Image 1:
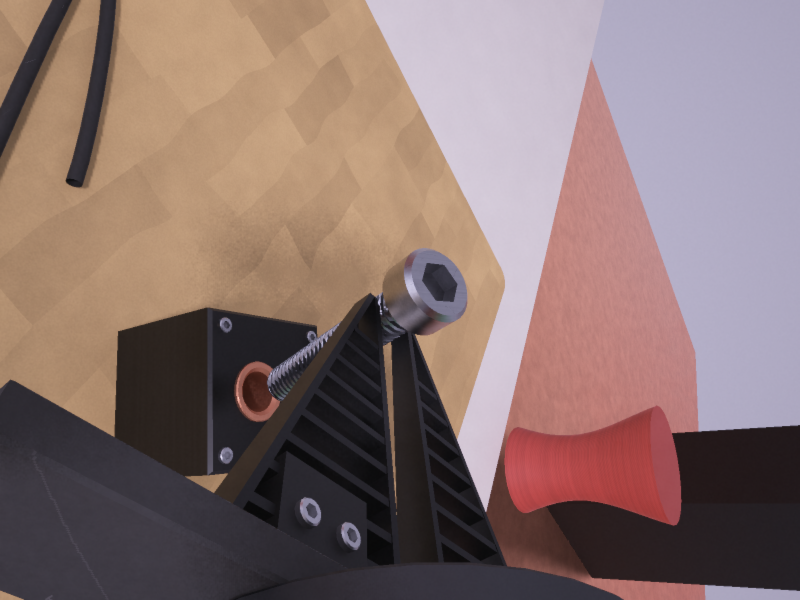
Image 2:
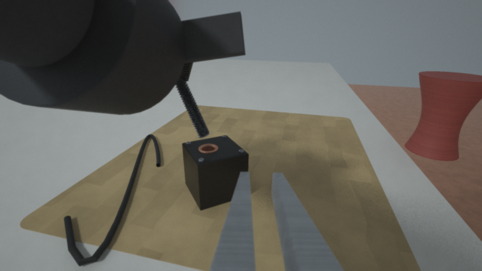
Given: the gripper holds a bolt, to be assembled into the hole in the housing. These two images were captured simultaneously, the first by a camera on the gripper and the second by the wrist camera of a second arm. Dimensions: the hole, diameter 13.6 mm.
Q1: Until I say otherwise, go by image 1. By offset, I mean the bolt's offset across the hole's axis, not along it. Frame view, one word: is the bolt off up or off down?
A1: up

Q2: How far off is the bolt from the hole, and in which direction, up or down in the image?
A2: 0.9 mm up

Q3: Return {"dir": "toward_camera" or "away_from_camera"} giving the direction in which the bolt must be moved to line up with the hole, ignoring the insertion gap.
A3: {"dir": "away_from_camera"}

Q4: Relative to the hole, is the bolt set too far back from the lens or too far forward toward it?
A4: Too far forward toward the lens, 3.1 mm.

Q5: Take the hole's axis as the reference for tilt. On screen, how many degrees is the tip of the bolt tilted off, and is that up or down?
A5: 13°, down

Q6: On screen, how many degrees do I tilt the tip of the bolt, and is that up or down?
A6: 13°, up

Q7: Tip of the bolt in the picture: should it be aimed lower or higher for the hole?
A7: higher

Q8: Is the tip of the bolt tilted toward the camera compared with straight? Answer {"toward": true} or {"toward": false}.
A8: {"toward": false}

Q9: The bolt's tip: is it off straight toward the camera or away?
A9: Away, by 17°.

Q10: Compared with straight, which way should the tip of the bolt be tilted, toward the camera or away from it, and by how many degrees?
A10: Toward the camera, 17°
